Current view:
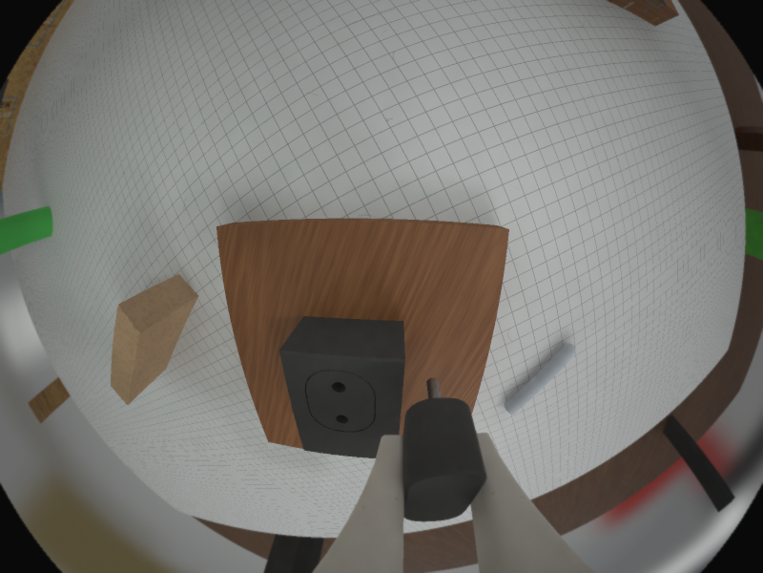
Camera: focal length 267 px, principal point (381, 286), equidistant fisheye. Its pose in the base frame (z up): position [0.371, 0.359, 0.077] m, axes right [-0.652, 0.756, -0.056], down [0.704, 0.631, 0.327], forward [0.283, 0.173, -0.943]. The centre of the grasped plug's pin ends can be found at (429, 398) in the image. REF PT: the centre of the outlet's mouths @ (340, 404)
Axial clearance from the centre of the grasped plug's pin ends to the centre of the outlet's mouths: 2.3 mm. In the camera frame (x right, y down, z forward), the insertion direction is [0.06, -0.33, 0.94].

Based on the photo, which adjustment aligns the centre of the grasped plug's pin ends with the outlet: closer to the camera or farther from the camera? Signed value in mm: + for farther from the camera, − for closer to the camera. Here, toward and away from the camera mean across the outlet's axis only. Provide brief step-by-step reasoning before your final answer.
Tip at (429, 398), outlet at (340, 404)
Gap along the axis ≈ 2.3 mm
Pushed straight in, it lands at (428, 394)
Its miss has a component of 15.7 px closer to the camera
Scale that way ≈ 1.76 px/mm
Offset = 15.7 / 1.76 = 8.9 mm
Final answer: 8.9

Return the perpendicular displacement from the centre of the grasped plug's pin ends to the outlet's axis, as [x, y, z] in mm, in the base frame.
[28.7, -22.3, 0.0]

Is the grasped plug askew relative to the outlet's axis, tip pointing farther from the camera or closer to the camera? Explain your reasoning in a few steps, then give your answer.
If it were straight, the grasped plug would be seen about 44° from end-on
It's seen about 46° from end-on
Its tail end leans 46 - 44 = 2° farther from the camera, so its tip points closer to the camera
Final answer: closer

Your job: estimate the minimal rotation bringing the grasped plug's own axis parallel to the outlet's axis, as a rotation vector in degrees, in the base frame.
[2, -2, 0]

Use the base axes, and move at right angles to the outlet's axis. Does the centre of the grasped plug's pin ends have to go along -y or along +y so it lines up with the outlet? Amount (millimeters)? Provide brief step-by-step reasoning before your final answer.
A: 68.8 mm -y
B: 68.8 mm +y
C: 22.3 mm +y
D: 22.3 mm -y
Move right ≈ -35.2 mm, along [-0.62, 0.79, 0.00]
Move farther from the camera ≈ 8.9 mm, along [0.79, 0.62, 0.00]
y: -35.2 × 0.79 + 8.9 × 0.62 = -22.3 mm
Final answer: D

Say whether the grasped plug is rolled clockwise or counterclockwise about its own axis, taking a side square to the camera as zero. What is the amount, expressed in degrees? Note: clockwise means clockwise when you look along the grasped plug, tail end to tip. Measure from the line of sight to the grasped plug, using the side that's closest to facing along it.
11° clockwise

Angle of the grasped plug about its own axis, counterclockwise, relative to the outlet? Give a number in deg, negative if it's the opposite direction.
0

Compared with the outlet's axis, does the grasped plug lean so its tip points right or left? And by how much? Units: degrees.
0°
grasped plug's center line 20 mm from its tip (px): (433, 440)
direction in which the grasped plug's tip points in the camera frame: [0.06, -0.37, 0.93]
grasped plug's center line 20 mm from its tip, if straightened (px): (434, 438)
